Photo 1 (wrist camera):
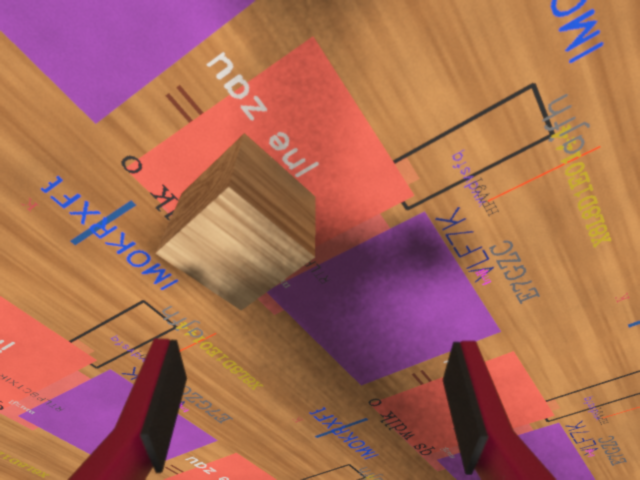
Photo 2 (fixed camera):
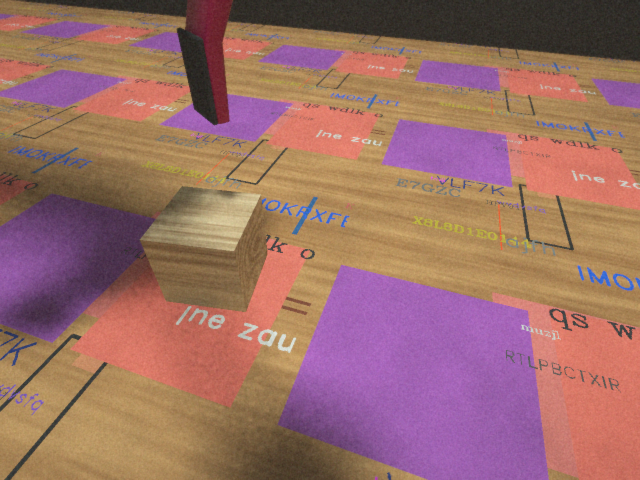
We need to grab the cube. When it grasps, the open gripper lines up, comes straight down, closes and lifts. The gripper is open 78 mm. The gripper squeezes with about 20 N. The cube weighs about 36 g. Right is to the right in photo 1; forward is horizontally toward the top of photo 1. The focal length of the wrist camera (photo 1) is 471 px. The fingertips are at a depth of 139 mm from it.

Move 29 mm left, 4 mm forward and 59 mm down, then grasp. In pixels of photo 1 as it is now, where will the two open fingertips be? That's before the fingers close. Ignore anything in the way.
[142, 229] and [342, 231]

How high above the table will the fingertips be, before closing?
18 mm

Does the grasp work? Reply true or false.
true

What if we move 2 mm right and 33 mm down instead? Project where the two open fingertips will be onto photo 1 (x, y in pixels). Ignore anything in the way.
[210, 282] and [433, 284]

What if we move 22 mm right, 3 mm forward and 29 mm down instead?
[264, 283] and [494, 285]

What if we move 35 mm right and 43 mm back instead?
[305, 437] and [526, 438]

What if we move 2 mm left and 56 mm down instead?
[211, 241] and [411, 243]
